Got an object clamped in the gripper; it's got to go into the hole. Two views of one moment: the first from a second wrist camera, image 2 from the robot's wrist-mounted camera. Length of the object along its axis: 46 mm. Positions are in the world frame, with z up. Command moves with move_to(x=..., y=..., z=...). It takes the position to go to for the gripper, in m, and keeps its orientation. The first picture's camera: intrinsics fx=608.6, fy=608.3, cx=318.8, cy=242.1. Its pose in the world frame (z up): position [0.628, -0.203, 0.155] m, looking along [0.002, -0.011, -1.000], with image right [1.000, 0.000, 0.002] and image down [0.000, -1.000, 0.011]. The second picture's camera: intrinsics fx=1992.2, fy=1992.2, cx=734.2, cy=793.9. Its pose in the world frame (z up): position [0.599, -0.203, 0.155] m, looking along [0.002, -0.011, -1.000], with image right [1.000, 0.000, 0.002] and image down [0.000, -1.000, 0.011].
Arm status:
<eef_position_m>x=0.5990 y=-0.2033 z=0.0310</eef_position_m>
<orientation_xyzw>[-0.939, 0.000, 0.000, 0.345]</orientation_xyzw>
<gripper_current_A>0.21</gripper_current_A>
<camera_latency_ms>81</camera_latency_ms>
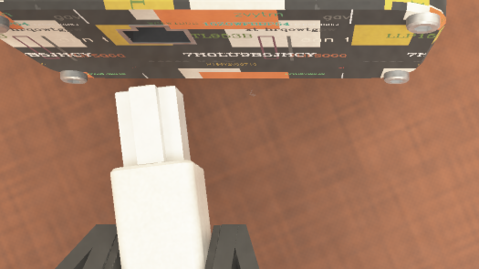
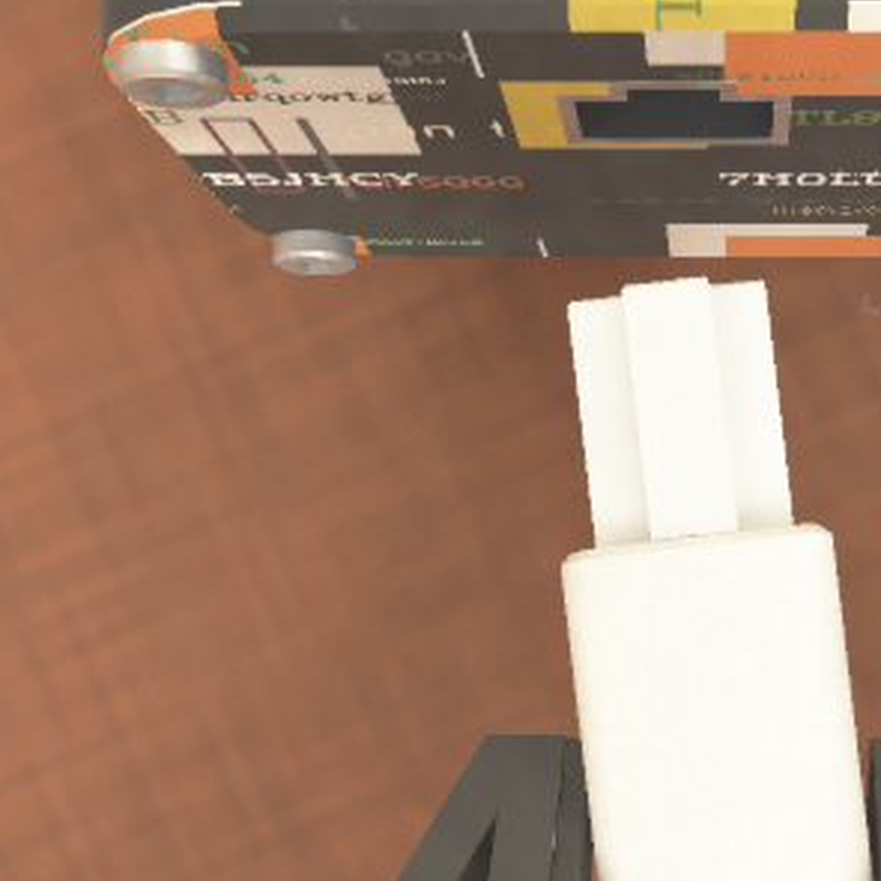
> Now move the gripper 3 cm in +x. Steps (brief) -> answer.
Now at x=0.5990 y=-0.2033 z=0.0310
Move by x=0.0300 y=0.0000 z=0.0000
x: 0.5990 + 0.0300 = 0.6290
y: -0.2033 + 0.0000 = -0.2033
z: 0.0310 + 0.0000 = 0.0310
Answer: move_to(x=0.6290, y=-0.2033, z=0.0310)
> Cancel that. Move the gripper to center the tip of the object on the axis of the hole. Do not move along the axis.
move_to(x=0.5994, y=-0.2033, z=0.0263)
